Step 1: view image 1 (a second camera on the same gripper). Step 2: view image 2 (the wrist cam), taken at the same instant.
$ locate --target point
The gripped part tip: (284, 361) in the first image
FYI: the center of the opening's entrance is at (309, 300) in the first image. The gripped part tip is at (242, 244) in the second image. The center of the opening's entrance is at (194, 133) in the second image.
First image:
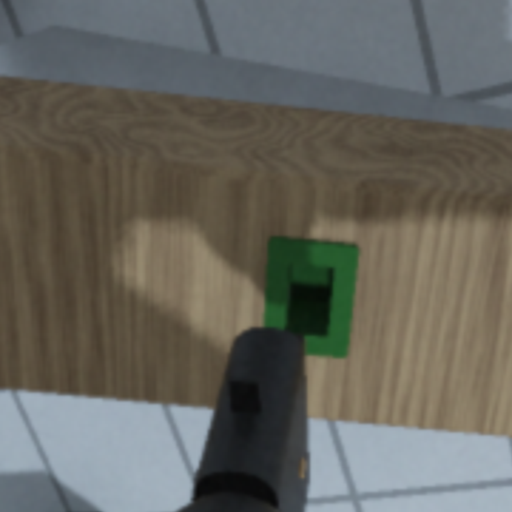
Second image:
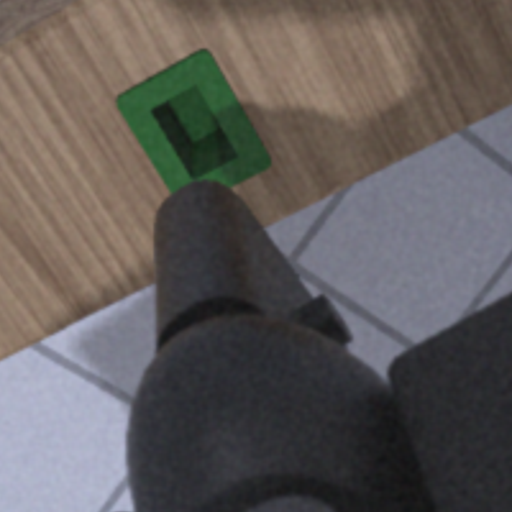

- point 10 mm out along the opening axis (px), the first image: (305, 332)
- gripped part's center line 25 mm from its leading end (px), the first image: (257, 493)
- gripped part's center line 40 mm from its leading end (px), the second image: (291, 468)
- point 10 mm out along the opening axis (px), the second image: (198, 166)
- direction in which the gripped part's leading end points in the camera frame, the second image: [0.06, -0.35, 0.94]
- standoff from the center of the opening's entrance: 25 mm
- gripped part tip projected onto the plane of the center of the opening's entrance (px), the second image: (224, 148)
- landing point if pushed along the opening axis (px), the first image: (295, 276)
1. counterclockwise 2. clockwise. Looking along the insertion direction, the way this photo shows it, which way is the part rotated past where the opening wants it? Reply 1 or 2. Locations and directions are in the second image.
1
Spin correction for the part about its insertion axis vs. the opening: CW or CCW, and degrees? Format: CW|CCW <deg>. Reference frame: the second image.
CW 6
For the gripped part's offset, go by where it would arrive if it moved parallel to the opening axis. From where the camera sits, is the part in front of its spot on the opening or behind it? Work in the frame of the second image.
behind
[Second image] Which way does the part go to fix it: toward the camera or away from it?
Toward the camera, 2 mm.
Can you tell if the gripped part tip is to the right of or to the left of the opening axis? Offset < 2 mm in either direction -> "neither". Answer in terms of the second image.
right
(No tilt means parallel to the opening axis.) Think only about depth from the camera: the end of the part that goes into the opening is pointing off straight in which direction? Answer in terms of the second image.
Away from the camera
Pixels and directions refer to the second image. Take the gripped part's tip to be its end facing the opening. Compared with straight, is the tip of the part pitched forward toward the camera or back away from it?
The tip is pitched back away from the camera.
